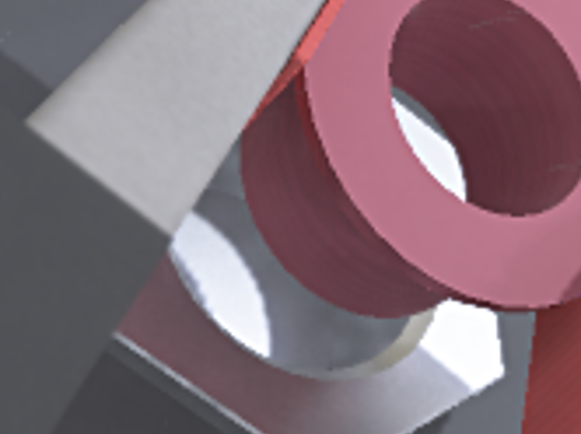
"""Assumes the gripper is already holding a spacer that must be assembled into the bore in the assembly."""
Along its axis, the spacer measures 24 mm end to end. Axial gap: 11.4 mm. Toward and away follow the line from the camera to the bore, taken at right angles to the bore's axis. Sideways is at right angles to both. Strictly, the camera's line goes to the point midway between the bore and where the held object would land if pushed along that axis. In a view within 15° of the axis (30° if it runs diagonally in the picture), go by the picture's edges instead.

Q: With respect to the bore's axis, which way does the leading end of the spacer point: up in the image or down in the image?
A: up
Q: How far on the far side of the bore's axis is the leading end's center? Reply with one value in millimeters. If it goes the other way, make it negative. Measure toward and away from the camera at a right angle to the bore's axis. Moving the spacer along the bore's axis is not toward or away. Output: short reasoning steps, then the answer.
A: Leading end at [371, 178], bore at [310, 228]
Gap along the axis ≈ 11.4 mm
Pushed straight in, it lands at [318, 224]
Its miss has a component of 8.2 px away from the camera
Scale that way ≈ 6.66 px/mm
Offset = 8.2 / 6.66 = 1.2 mm
Final answer: +1.2
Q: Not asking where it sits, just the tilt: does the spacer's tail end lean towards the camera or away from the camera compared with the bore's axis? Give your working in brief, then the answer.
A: If it were straight, the spacer would be seen about 45° from end-on
It's seen about 38° from end-on
Its tail end leans 45 - 38 = 7° towards the camera, so its leading end points away from the camera
Final answer: towards
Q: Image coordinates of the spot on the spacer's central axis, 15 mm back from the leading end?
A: [447, 129]
